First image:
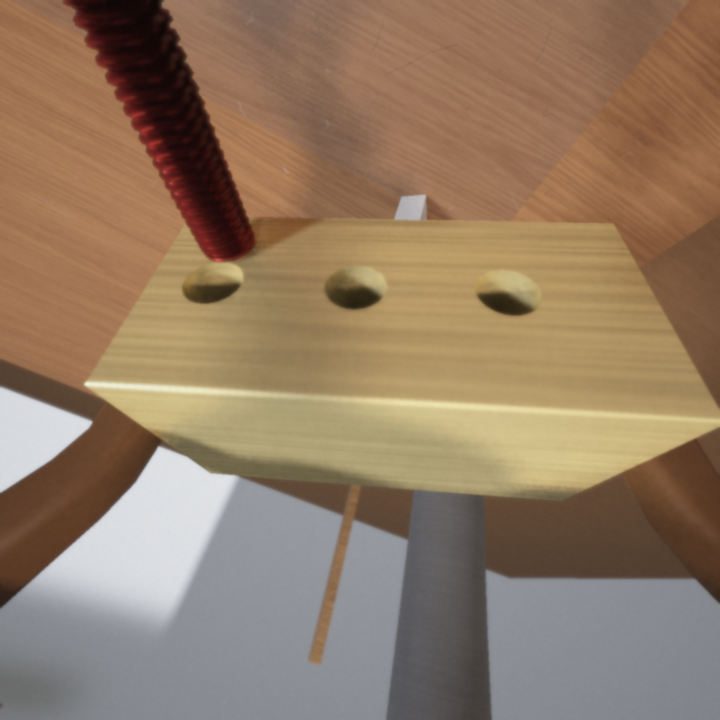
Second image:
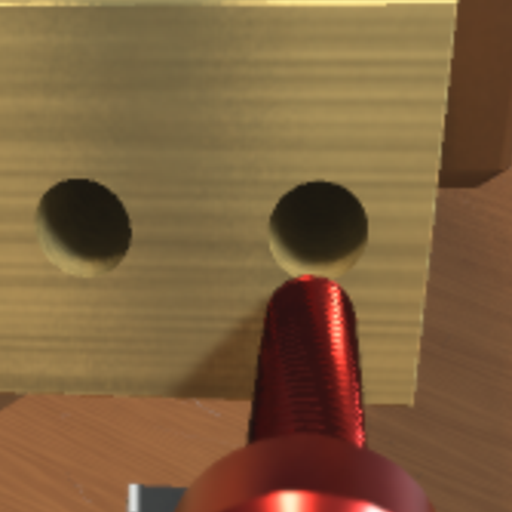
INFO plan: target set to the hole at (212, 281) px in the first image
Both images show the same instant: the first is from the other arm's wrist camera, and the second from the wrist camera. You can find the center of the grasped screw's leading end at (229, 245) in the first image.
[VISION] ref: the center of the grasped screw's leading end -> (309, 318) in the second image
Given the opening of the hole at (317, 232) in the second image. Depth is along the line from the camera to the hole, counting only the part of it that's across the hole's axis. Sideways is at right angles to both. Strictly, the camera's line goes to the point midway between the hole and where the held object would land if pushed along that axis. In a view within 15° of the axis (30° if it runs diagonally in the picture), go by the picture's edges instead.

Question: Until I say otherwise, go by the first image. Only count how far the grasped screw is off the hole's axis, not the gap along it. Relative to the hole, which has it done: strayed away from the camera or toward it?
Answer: away
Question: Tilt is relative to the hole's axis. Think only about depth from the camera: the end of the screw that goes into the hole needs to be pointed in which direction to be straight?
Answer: Toward the camera
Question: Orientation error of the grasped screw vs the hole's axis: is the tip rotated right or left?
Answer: right
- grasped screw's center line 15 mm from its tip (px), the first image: (178, 134)
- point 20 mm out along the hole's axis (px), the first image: (122, 109)
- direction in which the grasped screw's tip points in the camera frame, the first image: [0.05, 0.52, 0.85]
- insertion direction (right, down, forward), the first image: [0.03, 0.56, 0.83]
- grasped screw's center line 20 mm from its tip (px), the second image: (307, 418)
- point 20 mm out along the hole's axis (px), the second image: (313, 329)
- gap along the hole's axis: 1 mm
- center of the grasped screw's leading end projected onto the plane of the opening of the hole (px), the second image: (309, 316)
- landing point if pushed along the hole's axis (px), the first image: (231, 248)
